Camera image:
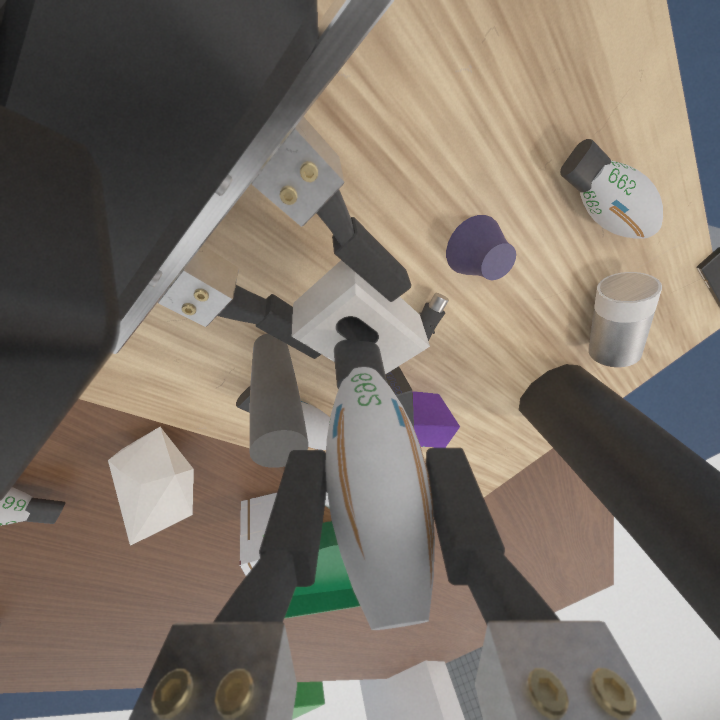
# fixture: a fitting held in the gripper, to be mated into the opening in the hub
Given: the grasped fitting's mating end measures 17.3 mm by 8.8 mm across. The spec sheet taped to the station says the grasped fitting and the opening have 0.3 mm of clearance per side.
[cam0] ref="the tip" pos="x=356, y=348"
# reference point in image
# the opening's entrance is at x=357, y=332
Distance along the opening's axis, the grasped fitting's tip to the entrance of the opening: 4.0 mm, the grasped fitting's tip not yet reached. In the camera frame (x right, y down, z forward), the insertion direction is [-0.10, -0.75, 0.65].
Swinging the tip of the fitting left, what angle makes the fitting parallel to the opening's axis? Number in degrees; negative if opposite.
-1

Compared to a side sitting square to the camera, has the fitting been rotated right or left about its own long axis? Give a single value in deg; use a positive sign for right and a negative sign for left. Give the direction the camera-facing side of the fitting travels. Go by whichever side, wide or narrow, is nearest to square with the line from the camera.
21

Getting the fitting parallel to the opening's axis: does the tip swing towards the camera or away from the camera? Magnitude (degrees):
1° towards

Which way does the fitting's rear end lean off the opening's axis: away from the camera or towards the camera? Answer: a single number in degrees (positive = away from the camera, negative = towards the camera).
-1

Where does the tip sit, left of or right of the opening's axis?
Left

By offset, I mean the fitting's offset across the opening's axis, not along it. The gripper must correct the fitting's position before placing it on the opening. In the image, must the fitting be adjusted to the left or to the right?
To the right

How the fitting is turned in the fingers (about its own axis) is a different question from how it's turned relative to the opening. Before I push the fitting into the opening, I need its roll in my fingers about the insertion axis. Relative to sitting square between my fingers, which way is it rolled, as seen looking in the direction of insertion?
Clockwise

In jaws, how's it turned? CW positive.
+17°

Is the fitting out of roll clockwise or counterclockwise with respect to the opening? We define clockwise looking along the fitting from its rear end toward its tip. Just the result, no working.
Counterclockwise

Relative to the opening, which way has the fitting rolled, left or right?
Left

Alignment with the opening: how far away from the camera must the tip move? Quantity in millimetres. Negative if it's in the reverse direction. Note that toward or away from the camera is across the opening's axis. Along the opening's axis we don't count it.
-4.2

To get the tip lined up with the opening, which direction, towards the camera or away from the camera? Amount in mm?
4.2 mm towards

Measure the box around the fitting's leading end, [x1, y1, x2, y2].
[334, 339, 378, 357]

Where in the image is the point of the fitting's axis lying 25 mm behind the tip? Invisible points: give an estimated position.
x=365, y=405

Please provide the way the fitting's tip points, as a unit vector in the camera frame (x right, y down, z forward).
[-0.12, -0.74, 0.66]

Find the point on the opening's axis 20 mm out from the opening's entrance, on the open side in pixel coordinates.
x=363, y=375

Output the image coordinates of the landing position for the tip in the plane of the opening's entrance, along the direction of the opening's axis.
x=355, y=341

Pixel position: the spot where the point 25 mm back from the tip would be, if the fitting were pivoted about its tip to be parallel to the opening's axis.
x=364, y=406

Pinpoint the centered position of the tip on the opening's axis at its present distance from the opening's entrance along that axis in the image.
x=358, y=340

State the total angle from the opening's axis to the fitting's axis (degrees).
2
